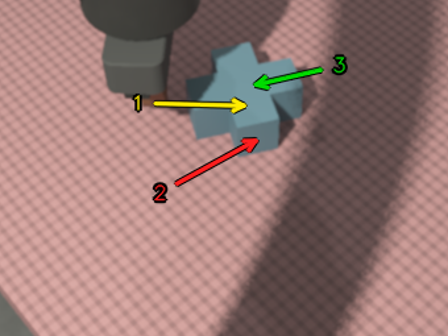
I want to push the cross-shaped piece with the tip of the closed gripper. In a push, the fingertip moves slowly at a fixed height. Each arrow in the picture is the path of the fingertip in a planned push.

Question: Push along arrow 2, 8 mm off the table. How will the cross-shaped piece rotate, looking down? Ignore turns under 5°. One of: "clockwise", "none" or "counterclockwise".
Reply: counterclockwise

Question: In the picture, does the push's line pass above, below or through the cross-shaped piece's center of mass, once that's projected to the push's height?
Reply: Below it

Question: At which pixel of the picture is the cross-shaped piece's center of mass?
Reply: [243, 98]

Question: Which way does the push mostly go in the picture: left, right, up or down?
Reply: right

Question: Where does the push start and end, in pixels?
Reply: From [176, 183] to [255, 140]
